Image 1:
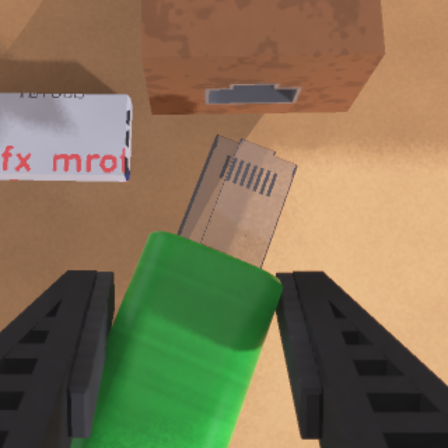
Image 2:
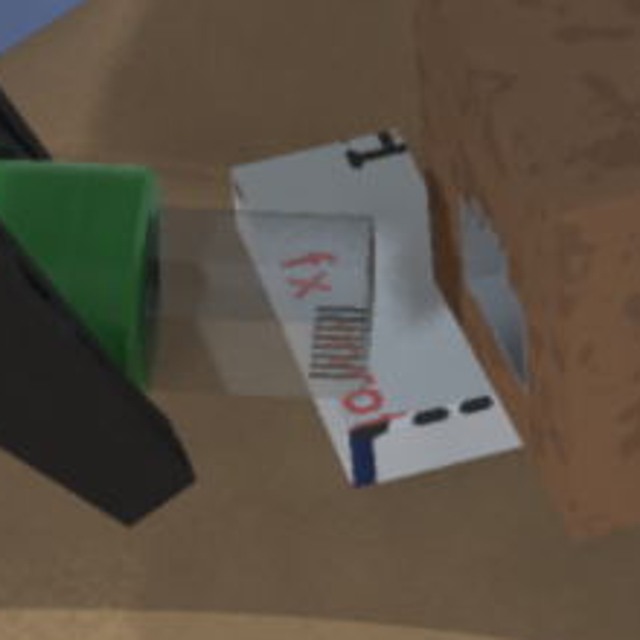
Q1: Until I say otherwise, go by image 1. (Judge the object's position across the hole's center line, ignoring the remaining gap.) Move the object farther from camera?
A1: Yes
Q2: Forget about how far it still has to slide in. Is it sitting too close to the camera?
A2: Yes
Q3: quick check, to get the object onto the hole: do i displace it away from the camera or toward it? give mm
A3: away from the camera, 2 mm
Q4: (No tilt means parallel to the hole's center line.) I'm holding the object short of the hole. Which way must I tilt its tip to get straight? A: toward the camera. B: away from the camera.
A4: A
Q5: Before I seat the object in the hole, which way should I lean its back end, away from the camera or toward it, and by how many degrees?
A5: Away from the camera, by 5 degrees.
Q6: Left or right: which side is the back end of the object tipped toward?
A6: Left
